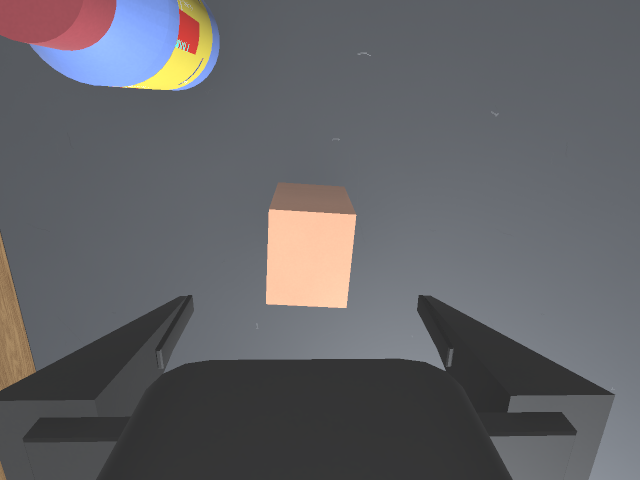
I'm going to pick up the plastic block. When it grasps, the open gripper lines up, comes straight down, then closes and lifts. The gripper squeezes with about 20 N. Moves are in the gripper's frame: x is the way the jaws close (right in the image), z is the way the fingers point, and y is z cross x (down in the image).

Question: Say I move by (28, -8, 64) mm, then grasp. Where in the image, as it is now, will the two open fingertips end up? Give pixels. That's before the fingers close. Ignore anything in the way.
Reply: (285, 225) and (442, 226)

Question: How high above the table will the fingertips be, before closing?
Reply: 12 mm

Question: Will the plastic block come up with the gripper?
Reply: No
